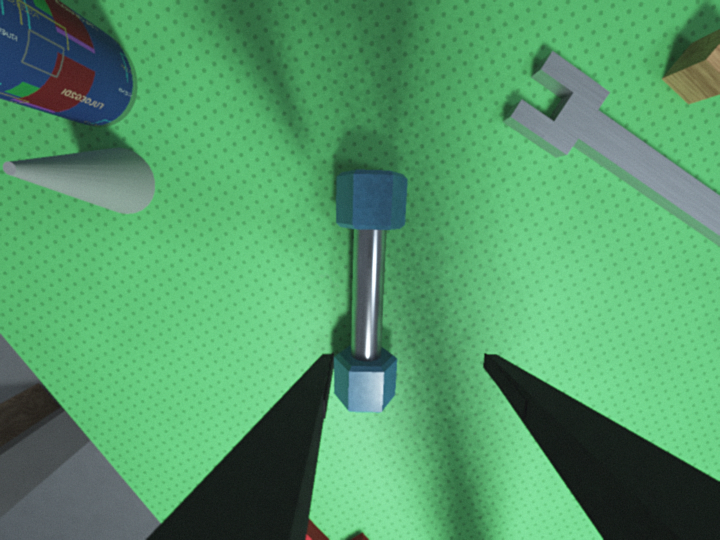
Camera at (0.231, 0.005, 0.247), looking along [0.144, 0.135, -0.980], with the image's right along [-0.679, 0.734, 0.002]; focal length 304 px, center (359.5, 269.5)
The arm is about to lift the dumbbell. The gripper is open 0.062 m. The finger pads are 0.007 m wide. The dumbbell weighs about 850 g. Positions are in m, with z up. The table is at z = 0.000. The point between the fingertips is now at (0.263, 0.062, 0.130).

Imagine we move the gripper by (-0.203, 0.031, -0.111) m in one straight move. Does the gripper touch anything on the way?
No

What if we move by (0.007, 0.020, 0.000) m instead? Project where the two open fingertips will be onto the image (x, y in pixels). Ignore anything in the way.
(357, 400) and (502, 400)

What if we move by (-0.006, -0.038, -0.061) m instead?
(301, 262) and (406, 263)

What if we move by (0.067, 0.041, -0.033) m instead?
(314, 456) and (422, 456)

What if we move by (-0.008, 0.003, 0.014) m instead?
(352, 367) and (520, 368)

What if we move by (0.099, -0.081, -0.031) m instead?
(96, 362) and (215, 362)

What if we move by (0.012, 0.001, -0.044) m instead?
(328, 336) and (438, 337)

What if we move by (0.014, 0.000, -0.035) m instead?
(322, 345) and (437, 345)
